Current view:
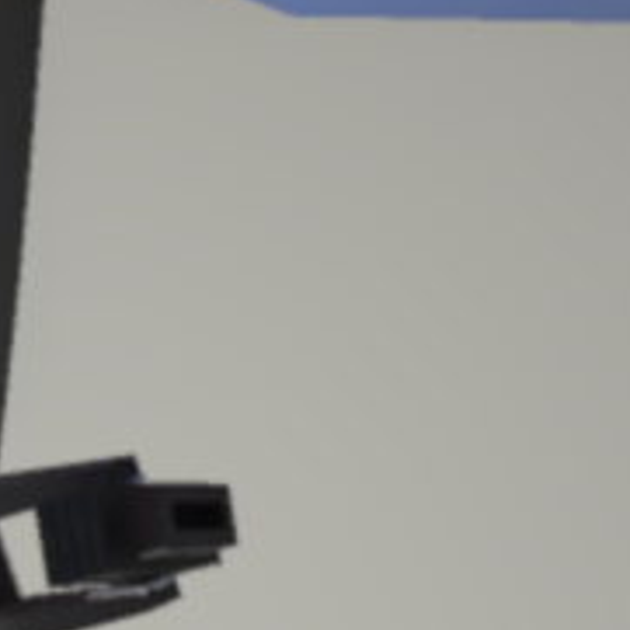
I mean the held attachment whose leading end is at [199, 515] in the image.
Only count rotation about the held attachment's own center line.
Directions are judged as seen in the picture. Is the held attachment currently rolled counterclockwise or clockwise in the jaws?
Clockwise

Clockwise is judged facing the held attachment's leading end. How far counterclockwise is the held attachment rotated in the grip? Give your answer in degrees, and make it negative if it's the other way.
-15

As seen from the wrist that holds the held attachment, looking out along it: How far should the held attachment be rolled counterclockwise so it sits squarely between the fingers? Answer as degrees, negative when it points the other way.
-15

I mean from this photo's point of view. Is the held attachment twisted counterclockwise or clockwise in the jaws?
Clockwise
